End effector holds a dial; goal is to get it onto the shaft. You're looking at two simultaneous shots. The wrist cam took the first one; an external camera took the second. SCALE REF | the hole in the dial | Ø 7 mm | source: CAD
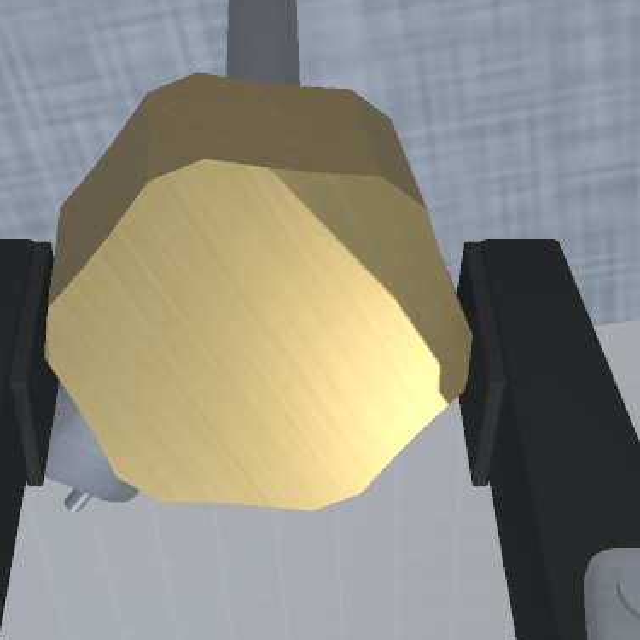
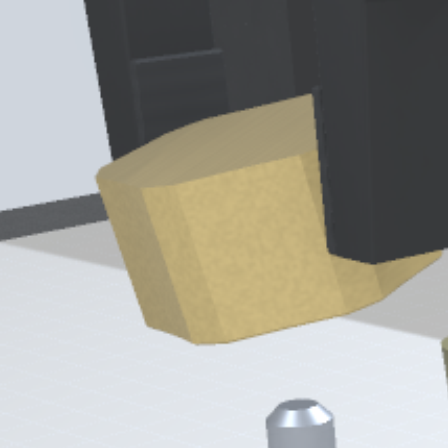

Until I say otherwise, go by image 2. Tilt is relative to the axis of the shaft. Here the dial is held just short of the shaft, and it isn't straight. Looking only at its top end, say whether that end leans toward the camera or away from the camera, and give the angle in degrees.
Toward the camera, 2°

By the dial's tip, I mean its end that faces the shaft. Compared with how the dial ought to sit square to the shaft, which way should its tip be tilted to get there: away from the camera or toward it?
Toward it

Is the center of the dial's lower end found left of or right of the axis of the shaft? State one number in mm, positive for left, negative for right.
-1

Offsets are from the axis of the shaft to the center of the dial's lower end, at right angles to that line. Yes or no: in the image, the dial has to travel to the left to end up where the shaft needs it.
Yes

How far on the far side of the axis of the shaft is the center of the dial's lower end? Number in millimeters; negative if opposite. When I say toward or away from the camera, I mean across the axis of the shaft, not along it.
-1

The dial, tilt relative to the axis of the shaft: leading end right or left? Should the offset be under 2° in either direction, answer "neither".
Right
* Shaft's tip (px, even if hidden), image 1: (263, 153)
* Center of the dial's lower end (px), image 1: (248, 246)
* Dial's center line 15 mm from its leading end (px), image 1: (262, 349)
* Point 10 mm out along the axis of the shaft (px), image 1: (263, 226)
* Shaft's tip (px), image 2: (298, 404)
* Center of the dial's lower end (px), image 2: (296, 287)
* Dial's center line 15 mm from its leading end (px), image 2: (250, 138)
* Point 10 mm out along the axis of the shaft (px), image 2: (288, 306)
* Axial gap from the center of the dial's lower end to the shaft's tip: 12 mm
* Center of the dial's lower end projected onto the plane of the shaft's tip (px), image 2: (308, 405)
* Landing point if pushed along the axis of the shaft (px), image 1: (249, 157)
